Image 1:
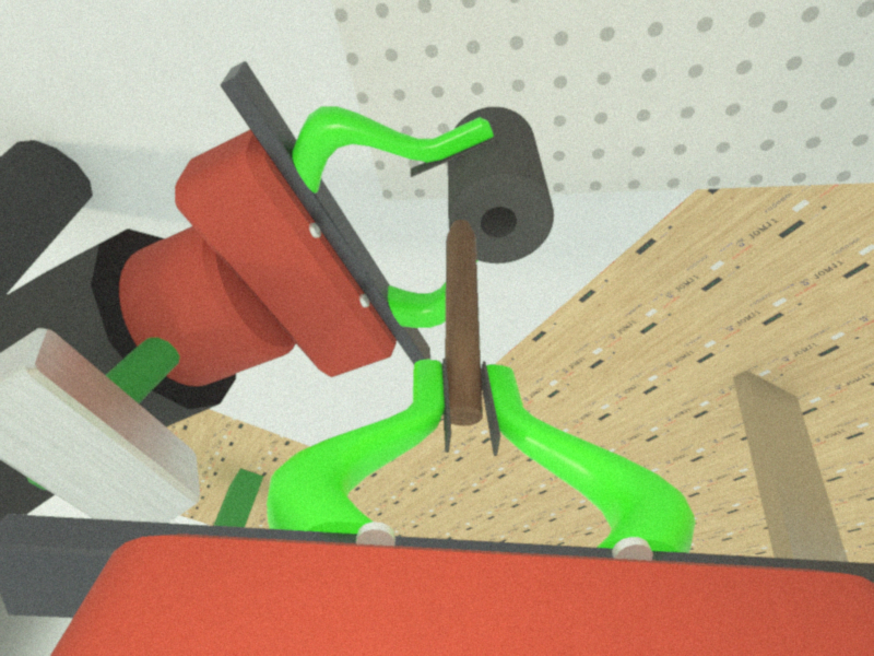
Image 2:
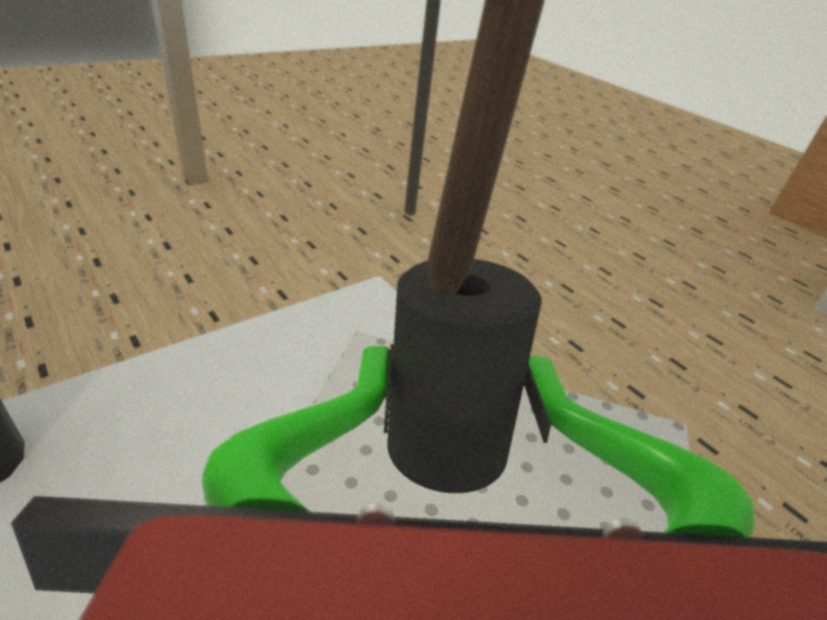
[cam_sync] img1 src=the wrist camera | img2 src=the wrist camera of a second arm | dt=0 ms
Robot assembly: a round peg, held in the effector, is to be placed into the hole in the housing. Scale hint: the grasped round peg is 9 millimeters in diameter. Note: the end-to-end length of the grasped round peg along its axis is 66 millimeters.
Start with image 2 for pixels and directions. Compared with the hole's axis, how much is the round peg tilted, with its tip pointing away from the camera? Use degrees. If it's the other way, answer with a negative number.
3
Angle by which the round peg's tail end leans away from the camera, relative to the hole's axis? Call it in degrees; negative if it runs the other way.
-3
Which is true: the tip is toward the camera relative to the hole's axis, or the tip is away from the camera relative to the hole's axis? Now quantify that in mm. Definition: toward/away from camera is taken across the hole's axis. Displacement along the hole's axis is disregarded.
toward, 11 mm
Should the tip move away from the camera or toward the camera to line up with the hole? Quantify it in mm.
away, 11 mm
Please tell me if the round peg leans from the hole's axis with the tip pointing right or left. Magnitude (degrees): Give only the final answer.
left, 7°
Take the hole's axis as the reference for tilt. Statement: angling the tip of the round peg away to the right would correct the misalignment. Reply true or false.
true
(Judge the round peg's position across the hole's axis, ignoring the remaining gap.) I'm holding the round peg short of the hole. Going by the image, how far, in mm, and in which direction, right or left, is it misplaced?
4 mm, left
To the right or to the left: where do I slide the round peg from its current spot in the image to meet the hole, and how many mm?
To the right, 4 mm
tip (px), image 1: [460, 226]
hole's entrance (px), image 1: [498, 222]
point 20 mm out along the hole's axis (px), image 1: [503, 261]
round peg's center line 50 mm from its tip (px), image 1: [462, 361]
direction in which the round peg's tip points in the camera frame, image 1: [0.03, -0.78, 0.62]
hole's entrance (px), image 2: [465, 284]
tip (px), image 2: [443, 287]
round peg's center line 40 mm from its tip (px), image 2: [495, 79]
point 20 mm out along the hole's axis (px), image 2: [476, 197]
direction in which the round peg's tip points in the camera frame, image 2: [-0.17, 0.83, 0.53]
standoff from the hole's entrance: 4 mm
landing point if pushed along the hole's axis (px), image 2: [441, 304]
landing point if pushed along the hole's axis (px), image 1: [460, 219]
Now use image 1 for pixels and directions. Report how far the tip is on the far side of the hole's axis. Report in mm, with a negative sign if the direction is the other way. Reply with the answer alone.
-3
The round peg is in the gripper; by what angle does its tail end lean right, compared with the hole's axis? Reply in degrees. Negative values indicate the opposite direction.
-1
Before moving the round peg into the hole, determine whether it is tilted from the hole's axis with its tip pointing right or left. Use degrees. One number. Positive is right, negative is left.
1
